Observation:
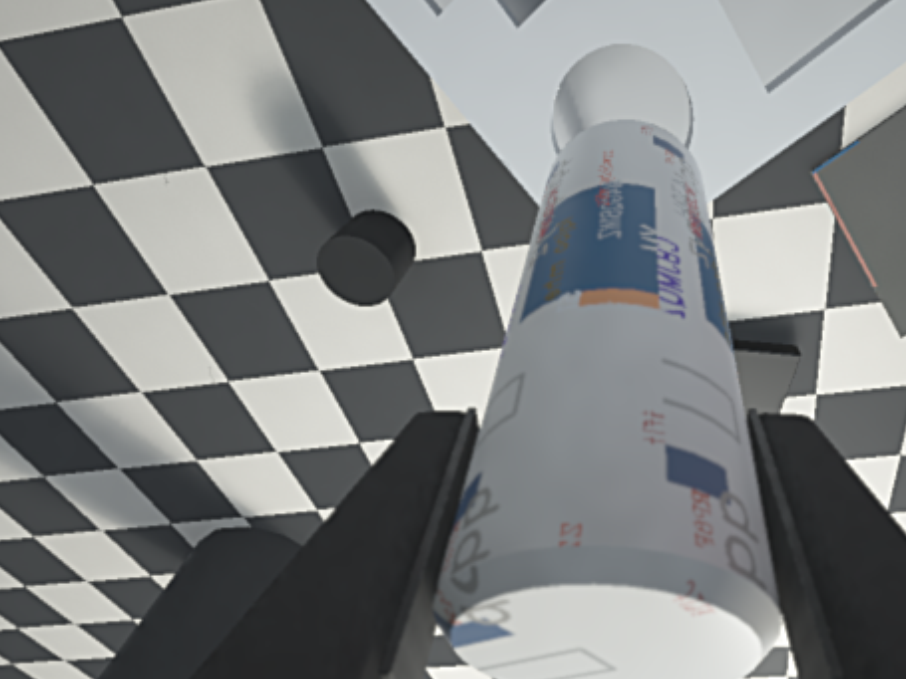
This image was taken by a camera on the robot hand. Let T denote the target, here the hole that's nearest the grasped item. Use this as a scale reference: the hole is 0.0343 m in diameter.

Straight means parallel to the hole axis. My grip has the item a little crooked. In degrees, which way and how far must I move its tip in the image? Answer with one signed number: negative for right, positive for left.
1.8°
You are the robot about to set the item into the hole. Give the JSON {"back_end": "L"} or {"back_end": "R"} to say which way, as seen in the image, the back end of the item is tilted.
{"back_end": "L"}
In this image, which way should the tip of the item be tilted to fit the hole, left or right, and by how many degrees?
Left, 1.8 degrees
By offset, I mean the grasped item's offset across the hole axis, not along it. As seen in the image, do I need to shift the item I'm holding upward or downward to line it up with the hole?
upward
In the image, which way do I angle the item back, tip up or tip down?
Tip down
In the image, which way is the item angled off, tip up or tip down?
Tip up
